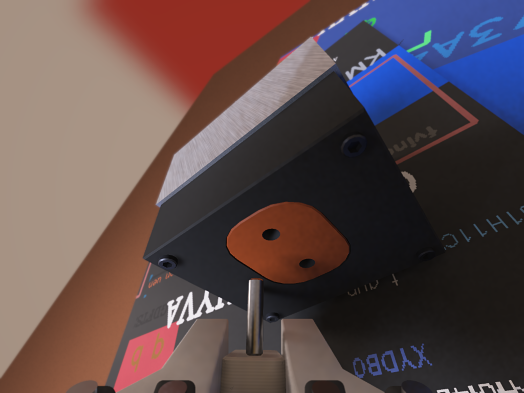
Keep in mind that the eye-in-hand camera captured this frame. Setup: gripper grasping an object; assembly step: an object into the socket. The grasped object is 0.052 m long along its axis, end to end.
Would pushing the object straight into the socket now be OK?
No. Tilt the object's back end 5 deg right and 21 deg toward the camera, pivoting on its leading end. Turn it 39 deg counterclockwise, as seen from its back end. Shift the object 11.4 mm right and 10.7 mm toward the camera. Then guide it straight in.

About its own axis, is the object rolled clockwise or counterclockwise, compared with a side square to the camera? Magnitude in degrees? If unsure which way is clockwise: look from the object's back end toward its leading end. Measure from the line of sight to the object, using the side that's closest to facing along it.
Counterclockwise, 1 deg
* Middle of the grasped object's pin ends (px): [256, 284]
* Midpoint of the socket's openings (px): [290, 249]
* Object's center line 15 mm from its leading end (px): [255, 338]
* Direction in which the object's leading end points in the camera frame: [0.01, -0.89, 0.46]
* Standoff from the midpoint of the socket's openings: 4.2 mm
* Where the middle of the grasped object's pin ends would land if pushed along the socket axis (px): [256, 273]
